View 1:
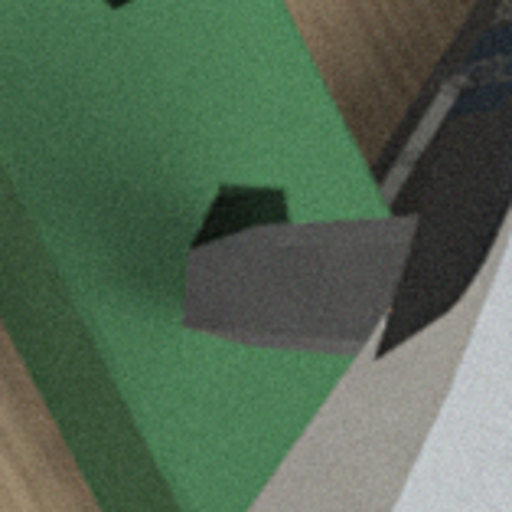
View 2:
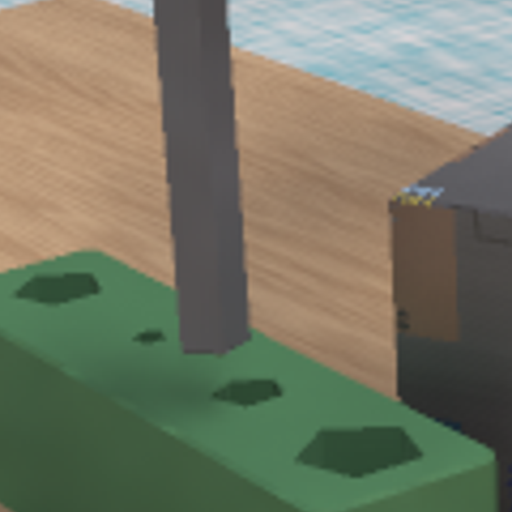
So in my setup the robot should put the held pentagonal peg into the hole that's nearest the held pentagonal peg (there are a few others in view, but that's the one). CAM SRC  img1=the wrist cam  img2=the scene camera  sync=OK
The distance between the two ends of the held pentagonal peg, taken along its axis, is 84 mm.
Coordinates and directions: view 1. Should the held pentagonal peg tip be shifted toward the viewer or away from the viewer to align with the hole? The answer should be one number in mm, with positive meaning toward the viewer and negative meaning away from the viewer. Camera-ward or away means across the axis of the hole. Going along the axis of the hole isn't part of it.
-4.9
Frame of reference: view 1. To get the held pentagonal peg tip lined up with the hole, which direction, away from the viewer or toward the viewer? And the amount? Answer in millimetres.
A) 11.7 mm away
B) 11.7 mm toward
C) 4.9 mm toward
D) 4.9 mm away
D
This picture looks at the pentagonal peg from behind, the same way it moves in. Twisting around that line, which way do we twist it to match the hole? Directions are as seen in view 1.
Clockwise.
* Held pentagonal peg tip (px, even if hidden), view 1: (232, 285)
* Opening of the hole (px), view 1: (247, 233)
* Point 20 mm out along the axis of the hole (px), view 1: (325, 229)
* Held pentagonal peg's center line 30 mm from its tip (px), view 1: (366, 288)
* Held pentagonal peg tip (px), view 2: (212, 344)
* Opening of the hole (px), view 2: (248, 390)
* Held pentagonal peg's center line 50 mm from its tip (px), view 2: (188, 24)
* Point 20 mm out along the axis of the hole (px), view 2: (240, 269)
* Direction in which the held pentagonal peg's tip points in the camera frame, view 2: [0.08, 0.89, 0.45]
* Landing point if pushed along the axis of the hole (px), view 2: (217, 405)
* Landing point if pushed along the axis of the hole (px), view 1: (196, 285)
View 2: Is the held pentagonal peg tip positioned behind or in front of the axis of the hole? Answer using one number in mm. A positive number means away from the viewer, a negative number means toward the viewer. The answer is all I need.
-4.9
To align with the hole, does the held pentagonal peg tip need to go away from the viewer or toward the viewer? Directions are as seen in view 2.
Away
